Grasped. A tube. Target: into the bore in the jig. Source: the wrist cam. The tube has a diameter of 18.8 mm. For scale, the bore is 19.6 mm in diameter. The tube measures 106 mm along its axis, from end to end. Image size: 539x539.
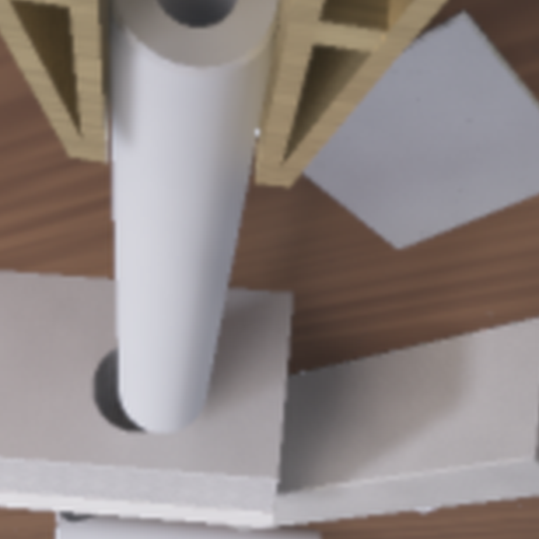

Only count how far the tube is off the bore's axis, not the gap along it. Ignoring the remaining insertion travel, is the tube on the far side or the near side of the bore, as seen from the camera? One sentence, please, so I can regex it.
It is on the near side.

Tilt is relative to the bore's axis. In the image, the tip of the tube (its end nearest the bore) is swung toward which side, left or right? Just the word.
left

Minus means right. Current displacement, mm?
-5.5 mm

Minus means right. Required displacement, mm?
5.5 mm
